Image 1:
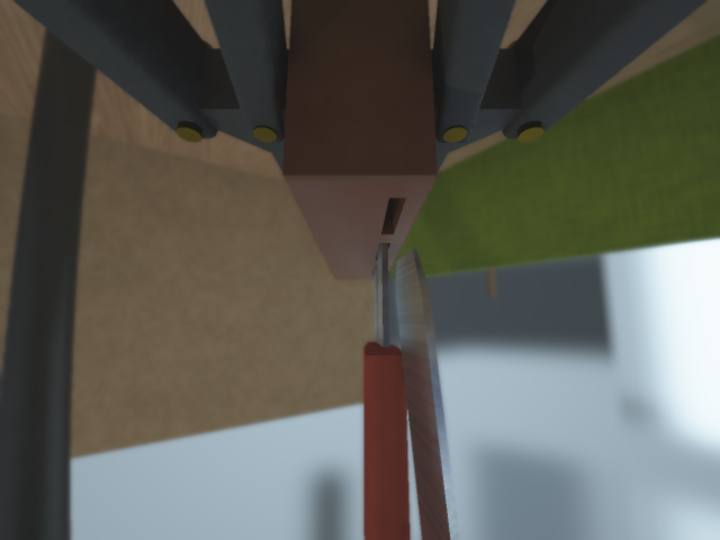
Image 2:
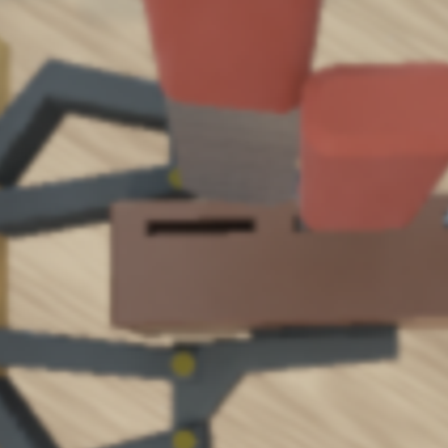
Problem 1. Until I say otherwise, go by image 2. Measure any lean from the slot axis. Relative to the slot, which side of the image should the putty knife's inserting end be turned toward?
Right
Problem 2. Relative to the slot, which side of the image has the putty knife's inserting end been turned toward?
Left
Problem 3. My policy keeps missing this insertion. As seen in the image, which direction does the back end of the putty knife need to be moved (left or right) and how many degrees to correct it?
Left, 2.4 degrees
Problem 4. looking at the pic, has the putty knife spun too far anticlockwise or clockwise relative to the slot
clockwise
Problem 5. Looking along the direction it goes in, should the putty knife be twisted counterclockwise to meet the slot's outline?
Yes.
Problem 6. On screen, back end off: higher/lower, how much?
Higher, 5.3°
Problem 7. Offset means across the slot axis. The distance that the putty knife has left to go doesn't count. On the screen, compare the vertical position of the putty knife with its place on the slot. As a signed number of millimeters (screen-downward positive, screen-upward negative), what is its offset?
-3.9 mm
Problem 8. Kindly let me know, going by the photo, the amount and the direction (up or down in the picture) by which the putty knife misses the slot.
Up, 3.9 mm
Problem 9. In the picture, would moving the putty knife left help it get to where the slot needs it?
Yes
